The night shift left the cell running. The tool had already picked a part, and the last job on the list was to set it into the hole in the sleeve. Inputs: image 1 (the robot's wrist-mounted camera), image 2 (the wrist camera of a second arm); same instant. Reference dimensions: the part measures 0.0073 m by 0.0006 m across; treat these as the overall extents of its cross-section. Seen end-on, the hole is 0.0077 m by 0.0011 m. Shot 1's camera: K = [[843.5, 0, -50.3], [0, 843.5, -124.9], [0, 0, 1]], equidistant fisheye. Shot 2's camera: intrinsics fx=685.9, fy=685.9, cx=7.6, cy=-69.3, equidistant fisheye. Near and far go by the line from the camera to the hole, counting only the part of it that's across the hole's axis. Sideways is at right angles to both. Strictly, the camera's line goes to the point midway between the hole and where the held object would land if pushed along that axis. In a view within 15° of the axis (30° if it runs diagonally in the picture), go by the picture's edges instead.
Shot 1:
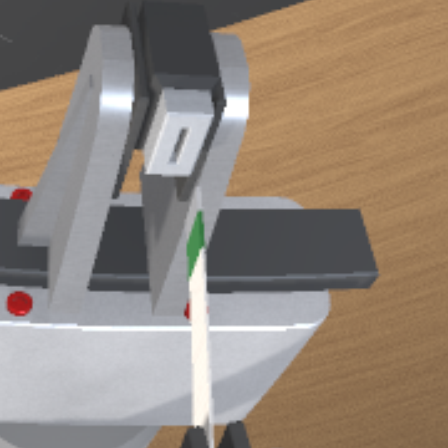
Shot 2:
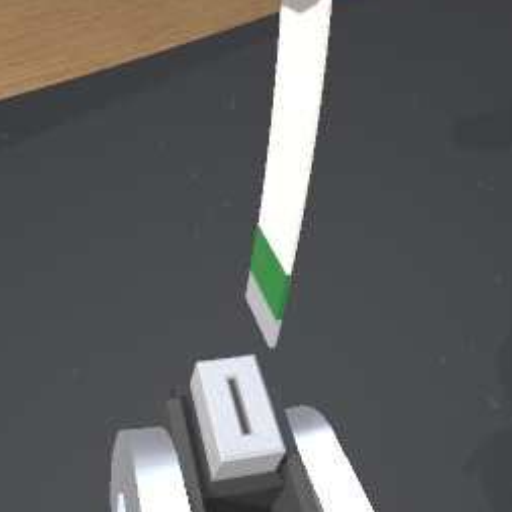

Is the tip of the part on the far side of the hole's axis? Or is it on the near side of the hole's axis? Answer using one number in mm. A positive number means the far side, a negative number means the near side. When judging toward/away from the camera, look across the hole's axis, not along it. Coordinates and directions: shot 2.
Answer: +1.9
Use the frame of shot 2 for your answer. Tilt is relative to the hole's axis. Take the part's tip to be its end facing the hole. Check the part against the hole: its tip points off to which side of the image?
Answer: Right
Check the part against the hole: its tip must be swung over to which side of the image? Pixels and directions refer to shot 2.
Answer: Left
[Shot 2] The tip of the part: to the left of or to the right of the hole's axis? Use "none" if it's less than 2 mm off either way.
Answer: none
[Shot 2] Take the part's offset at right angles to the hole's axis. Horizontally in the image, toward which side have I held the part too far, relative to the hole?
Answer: The left.
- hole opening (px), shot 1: [179, 147]
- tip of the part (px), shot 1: [192, 204]
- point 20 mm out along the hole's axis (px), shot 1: [196, 264]
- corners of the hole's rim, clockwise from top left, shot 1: [182, 129], [189, 129], [176, 164], [169, 164]
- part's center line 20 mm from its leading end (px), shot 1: [199, 332]
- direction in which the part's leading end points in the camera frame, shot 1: [0.15, -0.47, 0.87]
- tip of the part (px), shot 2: [259, 321]
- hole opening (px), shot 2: [240, 403]
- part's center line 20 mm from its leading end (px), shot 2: [288, 158]
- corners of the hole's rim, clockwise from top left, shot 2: [228, 376], [237, 375], [253, 431], [244, 433]
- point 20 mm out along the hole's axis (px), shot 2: [287, 283]
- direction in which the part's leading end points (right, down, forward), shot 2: [0.08, 0.96, 0.27]
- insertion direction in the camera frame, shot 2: [0.00, 0.95, 0.32]
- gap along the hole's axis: 12.0 mm
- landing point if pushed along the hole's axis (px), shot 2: [234, 387]
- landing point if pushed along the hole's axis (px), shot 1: [182, 136]
